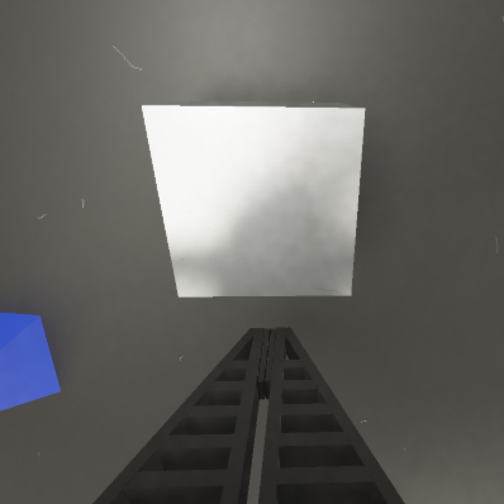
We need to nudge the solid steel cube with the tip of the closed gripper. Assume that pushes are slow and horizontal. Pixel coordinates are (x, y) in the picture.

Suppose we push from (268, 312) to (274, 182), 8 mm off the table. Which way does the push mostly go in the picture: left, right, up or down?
up

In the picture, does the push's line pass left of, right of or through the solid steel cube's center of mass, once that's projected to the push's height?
Through it

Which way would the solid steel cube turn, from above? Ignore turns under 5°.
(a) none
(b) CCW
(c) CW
a
